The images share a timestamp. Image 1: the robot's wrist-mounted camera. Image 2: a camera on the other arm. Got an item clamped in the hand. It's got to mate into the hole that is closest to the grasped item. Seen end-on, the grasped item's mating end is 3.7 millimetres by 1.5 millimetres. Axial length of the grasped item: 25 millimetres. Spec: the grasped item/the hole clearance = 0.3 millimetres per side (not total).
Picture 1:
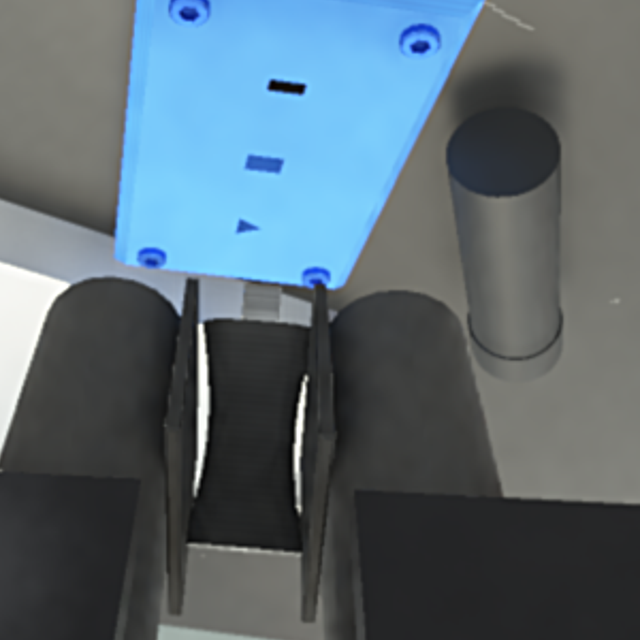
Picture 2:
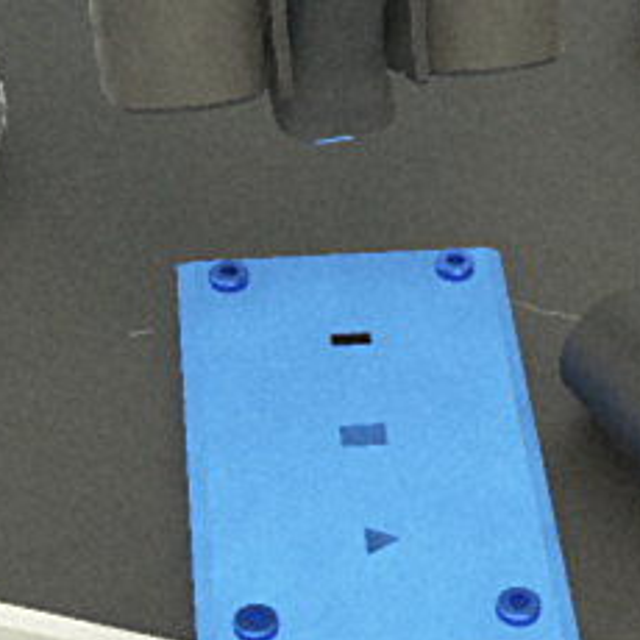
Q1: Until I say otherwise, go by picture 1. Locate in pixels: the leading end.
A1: (262, 286)
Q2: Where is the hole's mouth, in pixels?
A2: (286, 87)
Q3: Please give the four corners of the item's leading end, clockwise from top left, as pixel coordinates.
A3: (244, 283), (281, 286), (280, 290), (244, 287)
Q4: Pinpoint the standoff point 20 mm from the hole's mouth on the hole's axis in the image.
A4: (282, 237)
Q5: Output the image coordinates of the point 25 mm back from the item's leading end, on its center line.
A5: (242, 546)
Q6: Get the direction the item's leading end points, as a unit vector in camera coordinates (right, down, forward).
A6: [0.08, -0.94, 0.32]
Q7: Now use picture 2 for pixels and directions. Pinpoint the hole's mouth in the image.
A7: (351, 339)
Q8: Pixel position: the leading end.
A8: (332, 135)
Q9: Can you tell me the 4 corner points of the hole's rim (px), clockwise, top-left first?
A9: (329, 333), (370, 331), (372, 344), (331, 346)
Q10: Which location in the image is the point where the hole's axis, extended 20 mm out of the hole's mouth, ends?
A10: (348, 172)
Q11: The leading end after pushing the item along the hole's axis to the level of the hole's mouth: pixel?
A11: (336, 348)
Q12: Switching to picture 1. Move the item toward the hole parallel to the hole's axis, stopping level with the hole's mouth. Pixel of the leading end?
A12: (270, 93)
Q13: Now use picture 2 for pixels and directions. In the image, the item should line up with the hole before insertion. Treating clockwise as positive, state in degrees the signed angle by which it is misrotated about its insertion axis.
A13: -8°
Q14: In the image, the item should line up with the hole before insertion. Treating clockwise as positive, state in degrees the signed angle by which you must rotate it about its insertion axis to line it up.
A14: +8°
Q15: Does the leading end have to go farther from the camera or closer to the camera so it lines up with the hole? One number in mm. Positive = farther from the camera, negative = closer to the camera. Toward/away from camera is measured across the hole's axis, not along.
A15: 1.6
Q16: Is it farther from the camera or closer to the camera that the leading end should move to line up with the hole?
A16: Farther
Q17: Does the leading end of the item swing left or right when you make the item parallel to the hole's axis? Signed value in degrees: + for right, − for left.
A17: 1
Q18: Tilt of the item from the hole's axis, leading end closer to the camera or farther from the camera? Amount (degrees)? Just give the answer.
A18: Farther, 13 deg
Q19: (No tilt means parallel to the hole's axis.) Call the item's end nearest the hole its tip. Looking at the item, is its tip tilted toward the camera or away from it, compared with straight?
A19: away
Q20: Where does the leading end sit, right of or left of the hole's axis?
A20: Left
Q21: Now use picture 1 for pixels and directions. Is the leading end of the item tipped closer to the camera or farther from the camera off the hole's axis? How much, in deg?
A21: Closer, 13 deg
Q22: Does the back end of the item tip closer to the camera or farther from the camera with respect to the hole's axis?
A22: Farther
